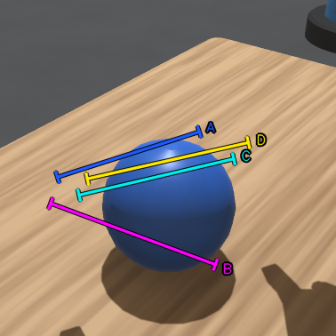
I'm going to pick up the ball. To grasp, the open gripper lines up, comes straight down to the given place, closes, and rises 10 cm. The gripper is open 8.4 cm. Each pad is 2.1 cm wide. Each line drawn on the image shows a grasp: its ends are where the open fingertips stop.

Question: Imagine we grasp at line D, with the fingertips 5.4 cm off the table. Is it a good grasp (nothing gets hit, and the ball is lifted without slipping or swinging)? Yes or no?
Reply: No
